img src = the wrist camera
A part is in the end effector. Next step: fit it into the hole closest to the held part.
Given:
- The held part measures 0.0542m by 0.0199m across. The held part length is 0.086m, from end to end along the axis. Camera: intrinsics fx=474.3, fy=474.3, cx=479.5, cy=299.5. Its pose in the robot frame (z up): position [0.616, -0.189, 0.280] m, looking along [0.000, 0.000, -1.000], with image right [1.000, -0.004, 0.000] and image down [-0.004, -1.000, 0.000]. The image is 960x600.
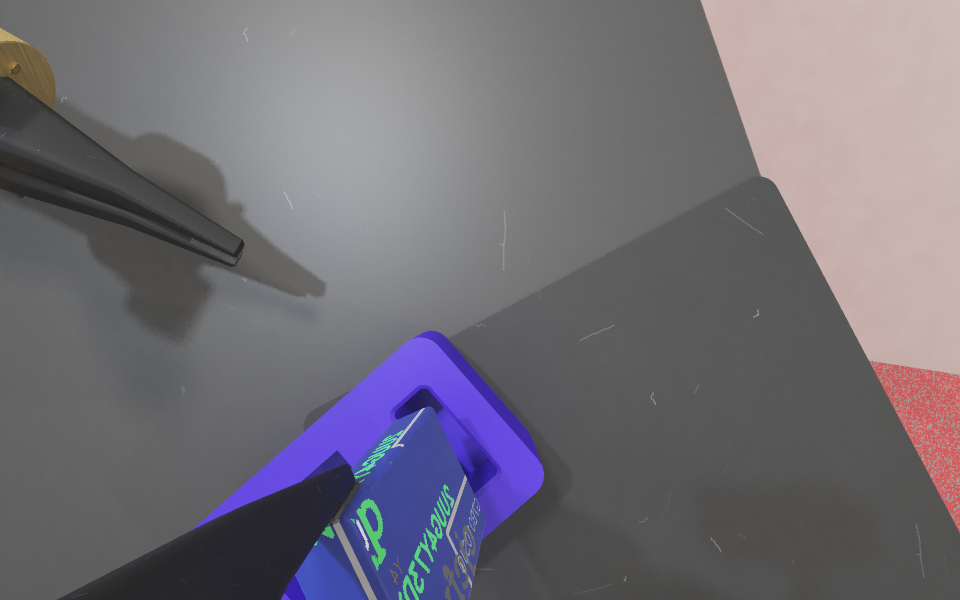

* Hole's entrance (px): x=445, y=444
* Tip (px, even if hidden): x=438, y=471
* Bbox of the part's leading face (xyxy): [391, 405, 486, 536]
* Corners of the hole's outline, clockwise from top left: x=391, y=415, x=424, y=386, x=500, y=472, x=467, y=501
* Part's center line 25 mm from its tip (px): x=424, y=502
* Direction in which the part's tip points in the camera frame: [0.12, -0.08, 0.99]
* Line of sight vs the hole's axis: 17°
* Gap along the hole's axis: 30.6 mm
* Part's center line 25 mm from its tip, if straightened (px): x=432, y=496
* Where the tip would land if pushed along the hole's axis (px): x=444, y=448
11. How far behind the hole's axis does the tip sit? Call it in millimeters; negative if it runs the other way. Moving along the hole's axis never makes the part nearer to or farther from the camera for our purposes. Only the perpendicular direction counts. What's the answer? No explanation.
+2.4
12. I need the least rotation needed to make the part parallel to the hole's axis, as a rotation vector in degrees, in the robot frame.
[-5, 7, 0]
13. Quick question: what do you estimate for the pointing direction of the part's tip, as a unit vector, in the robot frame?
[0.12, 0.08, -0.99]
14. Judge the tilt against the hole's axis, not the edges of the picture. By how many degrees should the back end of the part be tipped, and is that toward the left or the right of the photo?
6°, toward the right.
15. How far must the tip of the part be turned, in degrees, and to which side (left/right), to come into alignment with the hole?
6 degrees, left
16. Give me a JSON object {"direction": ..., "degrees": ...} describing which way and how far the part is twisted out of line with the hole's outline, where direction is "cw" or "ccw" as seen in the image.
{"direction": "cw", "degrees": 16}
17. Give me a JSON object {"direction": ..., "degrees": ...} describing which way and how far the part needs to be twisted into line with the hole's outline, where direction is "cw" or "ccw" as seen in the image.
{"direction": "ccw", "degrees": 16}
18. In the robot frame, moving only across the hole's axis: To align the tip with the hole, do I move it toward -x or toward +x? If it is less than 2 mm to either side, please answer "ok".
ok
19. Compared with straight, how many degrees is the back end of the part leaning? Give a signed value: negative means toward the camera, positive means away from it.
+6°
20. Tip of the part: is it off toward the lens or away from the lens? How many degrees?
Toward the lens, 6°
